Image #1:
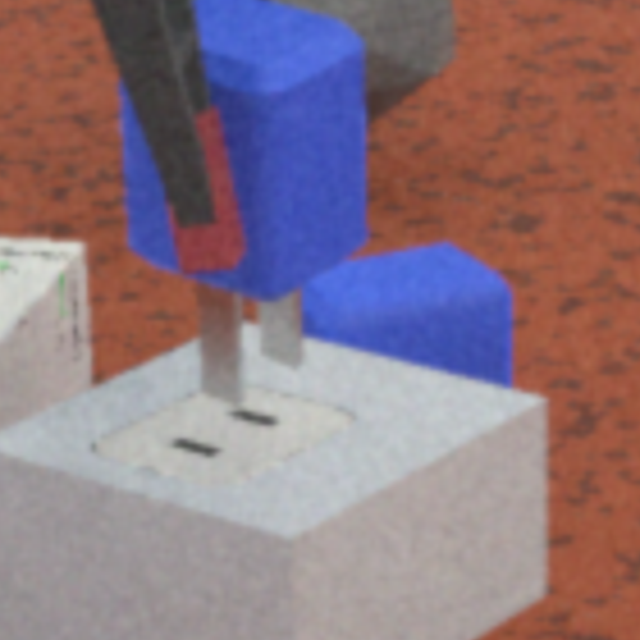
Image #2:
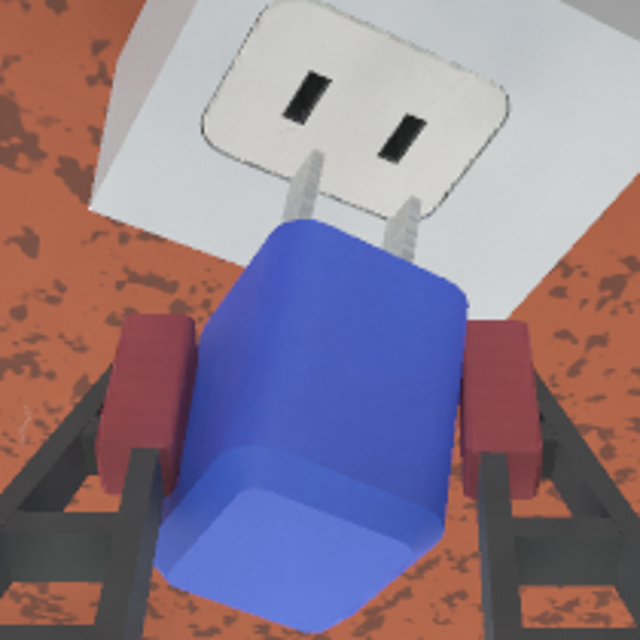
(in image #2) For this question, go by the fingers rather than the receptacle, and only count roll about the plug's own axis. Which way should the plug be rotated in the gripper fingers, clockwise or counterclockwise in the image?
Counterclockwise

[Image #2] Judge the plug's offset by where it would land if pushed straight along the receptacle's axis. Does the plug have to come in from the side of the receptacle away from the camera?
Yes

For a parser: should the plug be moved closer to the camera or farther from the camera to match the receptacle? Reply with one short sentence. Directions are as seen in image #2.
It should be moved closer to the camera.

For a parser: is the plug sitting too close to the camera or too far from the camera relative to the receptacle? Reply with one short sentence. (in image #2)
It is too far from the camera.

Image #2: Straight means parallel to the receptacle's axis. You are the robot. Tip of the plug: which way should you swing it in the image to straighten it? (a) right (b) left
b

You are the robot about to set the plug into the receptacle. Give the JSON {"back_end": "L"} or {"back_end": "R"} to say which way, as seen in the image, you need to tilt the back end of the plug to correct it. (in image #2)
{"back_end": "R"}
